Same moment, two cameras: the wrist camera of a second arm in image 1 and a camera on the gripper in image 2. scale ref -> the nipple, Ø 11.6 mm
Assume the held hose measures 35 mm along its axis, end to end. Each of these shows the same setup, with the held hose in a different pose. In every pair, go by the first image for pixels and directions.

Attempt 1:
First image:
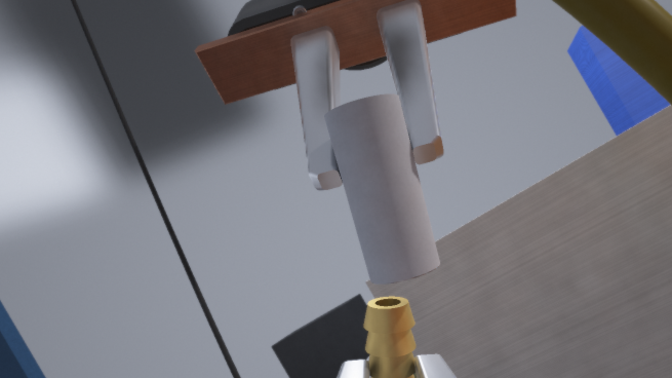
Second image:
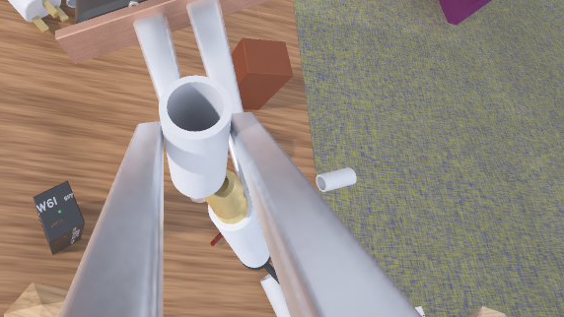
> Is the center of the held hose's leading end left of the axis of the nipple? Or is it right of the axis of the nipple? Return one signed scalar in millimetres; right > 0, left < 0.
4.1
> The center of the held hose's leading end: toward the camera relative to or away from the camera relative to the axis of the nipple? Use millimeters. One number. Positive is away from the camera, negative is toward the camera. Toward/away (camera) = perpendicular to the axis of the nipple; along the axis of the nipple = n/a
-2.1
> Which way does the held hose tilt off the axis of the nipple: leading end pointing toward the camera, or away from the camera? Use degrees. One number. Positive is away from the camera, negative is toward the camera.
-1
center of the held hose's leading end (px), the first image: [405, 272]
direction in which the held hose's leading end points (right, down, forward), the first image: [0.26, 0.95, 0.17]

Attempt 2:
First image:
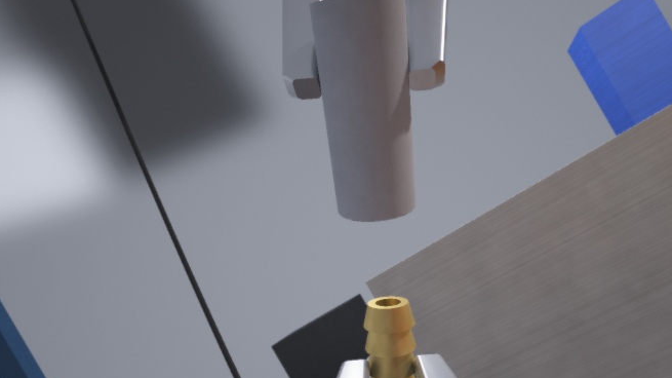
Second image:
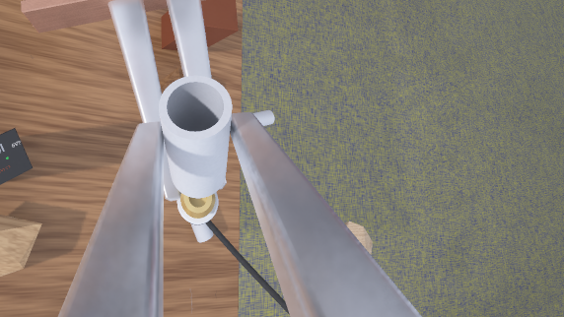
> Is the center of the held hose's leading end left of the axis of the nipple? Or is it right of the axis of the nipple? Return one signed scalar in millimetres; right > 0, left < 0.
-1.1
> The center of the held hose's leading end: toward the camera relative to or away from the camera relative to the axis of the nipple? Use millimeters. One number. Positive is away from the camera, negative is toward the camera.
-5.7
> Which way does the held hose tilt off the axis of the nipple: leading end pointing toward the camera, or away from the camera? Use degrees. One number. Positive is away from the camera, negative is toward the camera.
15
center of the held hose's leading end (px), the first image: [376, 208]
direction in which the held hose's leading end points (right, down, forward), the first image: [0.07, 0.90, 0.44]
